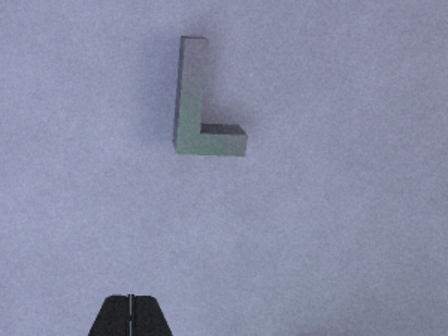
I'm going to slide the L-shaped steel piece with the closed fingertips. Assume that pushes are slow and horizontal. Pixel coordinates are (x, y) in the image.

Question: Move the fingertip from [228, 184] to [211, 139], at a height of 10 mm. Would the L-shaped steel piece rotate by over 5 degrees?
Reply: No.
